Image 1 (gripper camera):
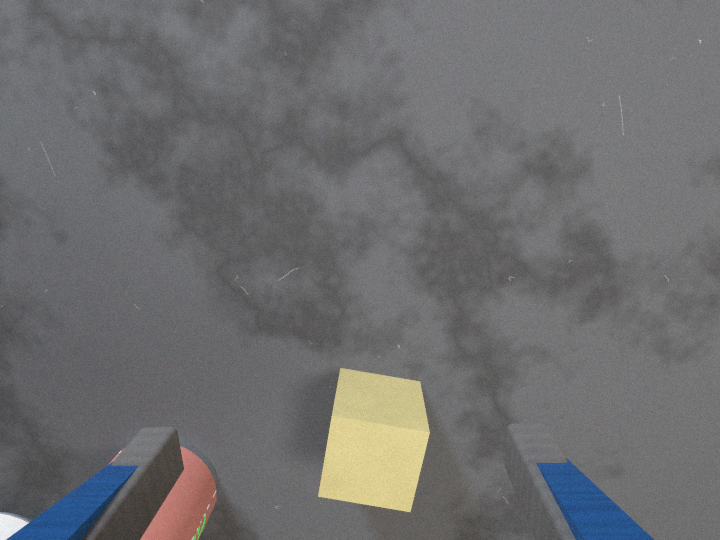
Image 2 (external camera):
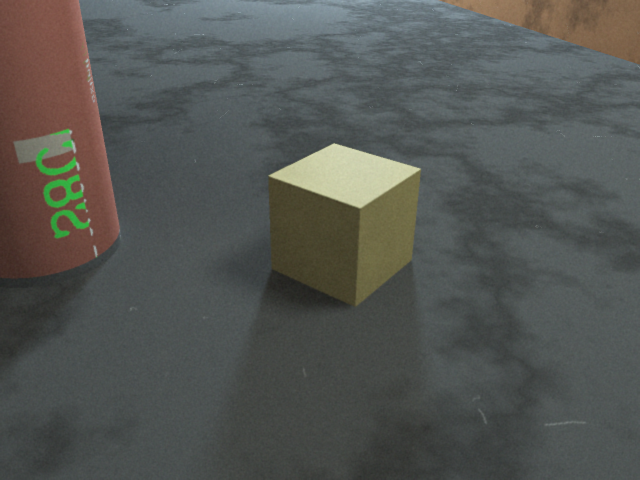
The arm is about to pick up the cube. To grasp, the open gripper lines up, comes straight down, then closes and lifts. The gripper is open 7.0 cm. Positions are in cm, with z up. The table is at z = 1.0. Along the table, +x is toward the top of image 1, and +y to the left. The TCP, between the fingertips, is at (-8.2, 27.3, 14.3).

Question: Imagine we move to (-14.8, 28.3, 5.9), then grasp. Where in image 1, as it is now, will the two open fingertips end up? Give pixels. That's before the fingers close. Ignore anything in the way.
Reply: (259, 450) and (415, 449)

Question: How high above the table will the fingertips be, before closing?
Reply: 4.9 cm

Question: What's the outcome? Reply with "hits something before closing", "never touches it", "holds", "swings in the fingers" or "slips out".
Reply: never touches it
